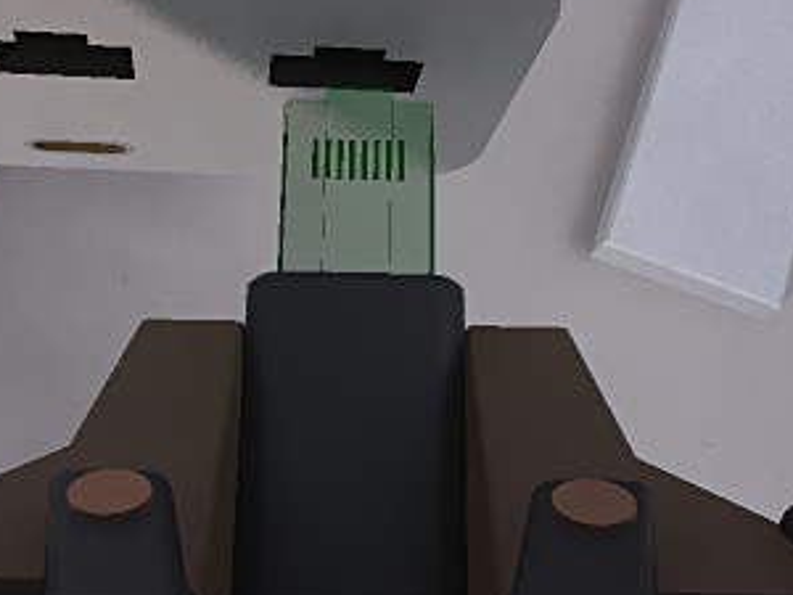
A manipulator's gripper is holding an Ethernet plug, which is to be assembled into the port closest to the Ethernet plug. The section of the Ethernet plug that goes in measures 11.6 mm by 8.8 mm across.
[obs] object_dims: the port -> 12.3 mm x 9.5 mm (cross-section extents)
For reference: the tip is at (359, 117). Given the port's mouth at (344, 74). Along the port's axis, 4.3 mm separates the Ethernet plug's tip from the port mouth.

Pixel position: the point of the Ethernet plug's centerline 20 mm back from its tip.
(354, 360)
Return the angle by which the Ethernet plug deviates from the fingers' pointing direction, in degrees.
47 deg
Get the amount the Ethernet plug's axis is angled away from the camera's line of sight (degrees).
65 deg
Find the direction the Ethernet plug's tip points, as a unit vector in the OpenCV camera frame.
[0.02, -0.91, 0.41]
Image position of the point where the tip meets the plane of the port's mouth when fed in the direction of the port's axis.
(360, 67)
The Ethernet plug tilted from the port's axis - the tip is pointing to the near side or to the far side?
Far side
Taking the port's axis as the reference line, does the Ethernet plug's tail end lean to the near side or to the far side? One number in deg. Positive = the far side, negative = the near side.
-6
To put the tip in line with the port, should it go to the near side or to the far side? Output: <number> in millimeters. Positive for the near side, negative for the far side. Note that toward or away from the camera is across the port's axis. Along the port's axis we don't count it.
-1.7
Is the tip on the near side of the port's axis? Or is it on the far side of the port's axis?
Near side
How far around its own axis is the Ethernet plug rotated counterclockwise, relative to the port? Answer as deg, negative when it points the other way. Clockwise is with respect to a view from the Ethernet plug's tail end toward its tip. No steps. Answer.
5
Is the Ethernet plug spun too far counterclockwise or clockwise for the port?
Counterclockwise
